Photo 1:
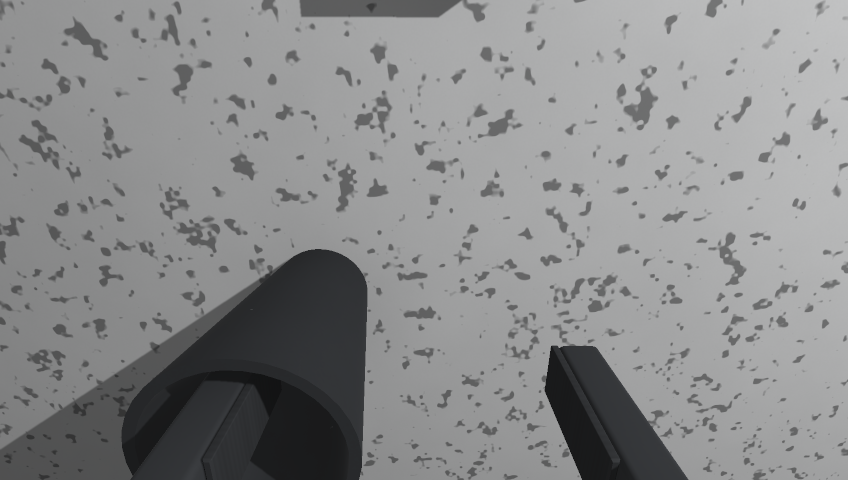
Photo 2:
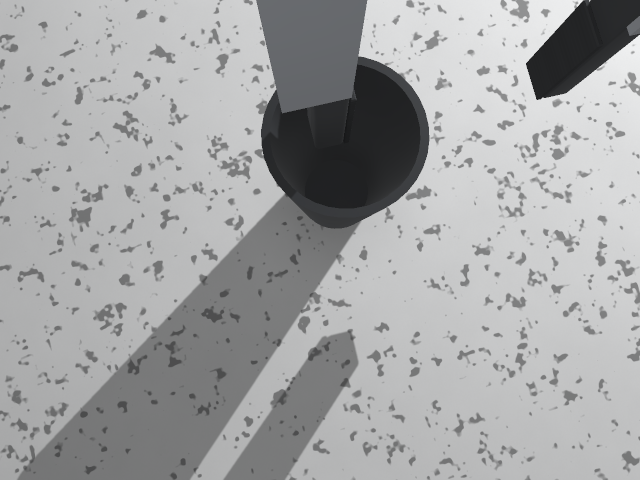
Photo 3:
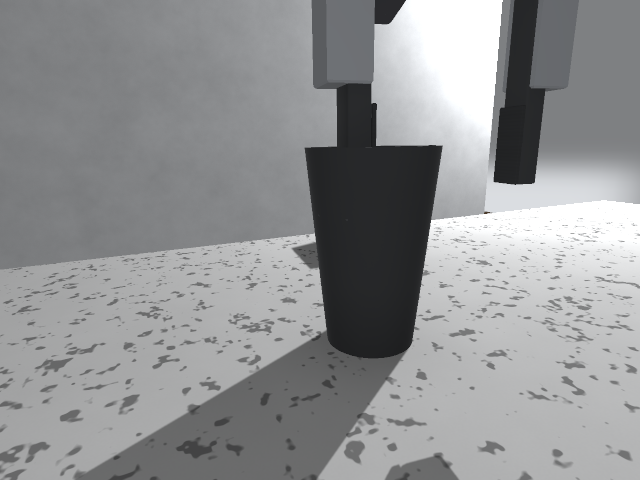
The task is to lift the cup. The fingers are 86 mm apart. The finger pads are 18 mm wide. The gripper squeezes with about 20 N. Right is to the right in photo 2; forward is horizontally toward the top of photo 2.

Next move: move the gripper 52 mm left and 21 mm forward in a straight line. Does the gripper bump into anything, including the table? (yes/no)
yes
